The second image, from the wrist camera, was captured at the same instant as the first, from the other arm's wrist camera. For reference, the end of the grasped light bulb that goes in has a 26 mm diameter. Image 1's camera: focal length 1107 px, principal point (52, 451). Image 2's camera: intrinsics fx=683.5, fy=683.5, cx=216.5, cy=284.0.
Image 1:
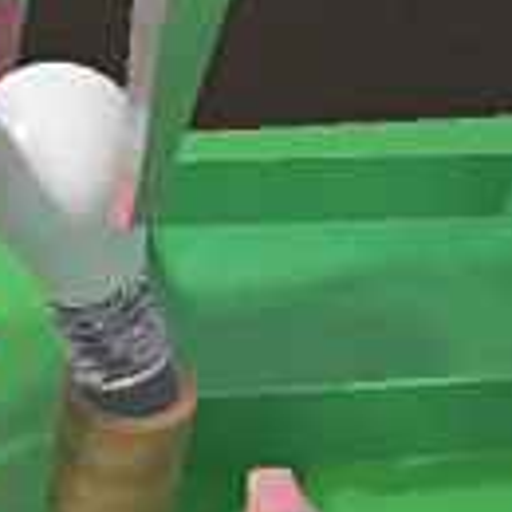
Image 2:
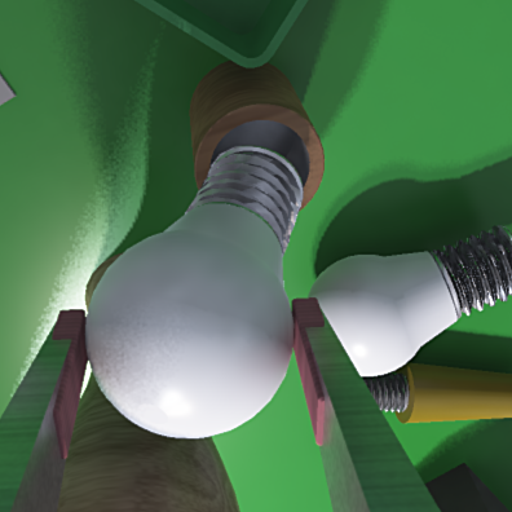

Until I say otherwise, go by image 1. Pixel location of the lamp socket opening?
(129, 382)
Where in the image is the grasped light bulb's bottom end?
(123, 362)
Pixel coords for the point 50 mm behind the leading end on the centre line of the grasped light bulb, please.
(61, 180)
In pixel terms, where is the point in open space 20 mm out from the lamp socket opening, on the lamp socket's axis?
(139, 319)
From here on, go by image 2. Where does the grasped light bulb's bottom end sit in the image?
(257, 185)
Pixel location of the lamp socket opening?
(259, 168)
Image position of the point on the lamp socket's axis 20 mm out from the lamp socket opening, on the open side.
(269, 201)
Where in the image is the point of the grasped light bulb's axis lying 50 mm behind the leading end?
(195, 320)
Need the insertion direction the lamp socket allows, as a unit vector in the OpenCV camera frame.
[-0.06, -0.54, 0.84]
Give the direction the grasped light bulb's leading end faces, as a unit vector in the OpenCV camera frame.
[0.30, -0.67, 0.68]
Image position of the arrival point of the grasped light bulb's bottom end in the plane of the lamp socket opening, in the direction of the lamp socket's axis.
(254, 175)
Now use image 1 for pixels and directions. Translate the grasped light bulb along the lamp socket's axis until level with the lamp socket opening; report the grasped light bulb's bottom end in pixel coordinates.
(120, 382)
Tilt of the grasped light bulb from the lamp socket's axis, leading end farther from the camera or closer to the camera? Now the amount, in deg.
Closer, 5°
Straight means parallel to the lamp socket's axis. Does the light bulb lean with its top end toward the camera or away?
away
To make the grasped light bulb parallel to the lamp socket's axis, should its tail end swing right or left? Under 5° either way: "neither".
Right
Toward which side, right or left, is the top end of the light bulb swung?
left
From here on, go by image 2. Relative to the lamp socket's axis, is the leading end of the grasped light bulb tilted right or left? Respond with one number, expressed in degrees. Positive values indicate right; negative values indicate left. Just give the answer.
23
